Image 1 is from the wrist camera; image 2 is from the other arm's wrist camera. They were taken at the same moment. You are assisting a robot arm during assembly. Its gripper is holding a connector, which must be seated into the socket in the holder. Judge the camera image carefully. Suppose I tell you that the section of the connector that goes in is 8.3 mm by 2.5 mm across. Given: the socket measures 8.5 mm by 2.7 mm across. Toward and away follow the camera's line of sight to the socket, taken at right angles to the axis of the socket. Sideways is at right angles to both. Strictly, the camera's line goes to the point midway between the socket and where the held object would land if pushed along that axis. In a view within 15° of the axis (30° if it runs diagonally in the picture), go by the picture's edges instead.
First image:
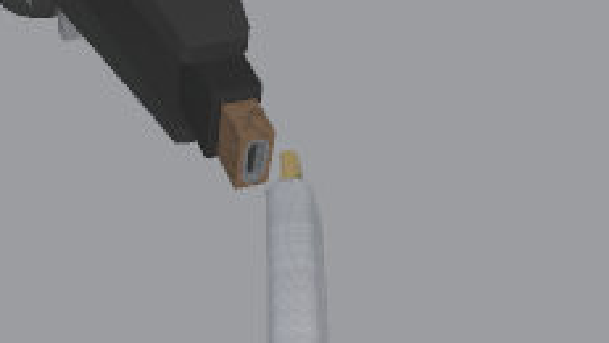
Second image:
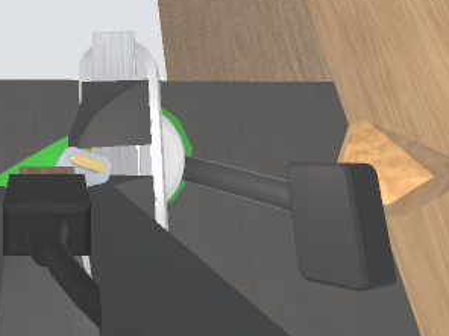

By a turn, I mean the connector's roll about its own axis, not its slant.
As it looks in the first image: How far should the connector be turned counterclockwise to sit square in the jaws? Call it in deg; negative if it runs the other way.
-18
